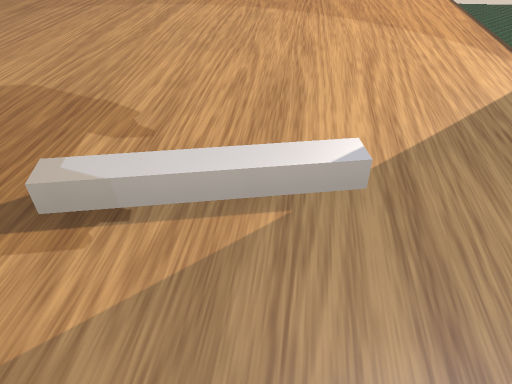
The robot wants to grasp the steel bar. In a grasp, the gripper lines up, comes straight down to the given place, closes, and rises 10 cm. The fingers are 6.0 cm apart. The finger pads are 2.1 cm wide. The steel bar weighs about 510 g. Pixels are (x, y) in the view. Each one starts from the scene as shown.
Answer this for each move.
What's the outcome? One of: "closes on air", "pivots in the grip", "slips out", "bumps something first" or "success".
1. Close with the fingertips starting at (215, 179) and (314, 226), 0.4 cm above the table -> bumps something first
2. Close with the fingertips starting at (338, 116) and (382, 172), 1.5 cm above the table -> pivots in the grip
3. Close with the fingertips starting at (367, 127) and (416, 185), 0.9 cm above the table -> closes on air
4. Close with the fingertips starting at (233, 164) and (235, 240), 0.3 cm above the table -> success
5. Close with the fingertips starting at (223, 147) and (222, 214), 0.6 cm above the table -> success
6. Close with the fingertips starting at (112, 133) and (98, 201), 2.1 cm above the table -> closes on air
